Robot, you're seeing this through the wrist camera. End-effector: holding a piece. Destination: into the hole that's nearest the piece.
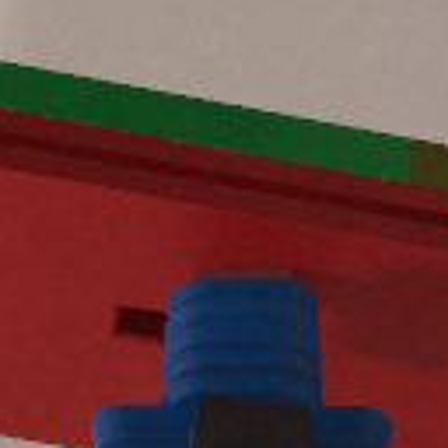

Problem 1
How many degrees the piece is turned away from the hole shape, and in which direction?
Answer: 9° counterclockwise
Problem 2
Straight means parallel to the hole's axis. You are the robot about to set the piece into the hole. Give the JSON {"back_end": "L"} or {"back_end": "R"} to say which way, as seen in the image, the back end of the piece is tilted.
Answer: {"back_end": "R"}
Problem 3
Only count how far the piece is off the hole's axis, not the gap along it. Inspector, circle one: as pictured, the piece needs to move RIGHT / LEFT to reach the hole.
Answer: Left
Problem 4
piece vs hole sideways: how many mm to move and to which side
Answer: 5 mm, left
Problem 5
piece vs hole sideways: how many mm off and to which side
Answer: 5 mm, right
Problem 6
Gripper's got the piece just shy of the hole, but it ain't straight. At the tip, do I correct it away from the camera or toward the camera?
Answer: Away
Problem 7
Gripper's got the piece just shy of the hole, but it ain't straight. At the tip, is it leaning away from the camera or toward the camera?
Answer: Toward
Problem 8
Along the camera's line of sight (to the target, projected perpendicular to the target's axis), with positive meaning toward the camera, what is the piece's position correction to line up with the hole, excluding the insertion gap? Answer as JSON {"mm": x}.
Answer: {"mm": -6}
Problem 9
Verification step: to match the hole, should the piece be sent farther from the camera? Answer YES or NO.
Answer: YES
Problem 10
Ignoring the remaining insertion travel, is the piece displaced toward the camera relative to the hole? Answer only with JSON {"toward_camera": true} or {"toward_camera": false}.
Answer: {"toward_camera": true}
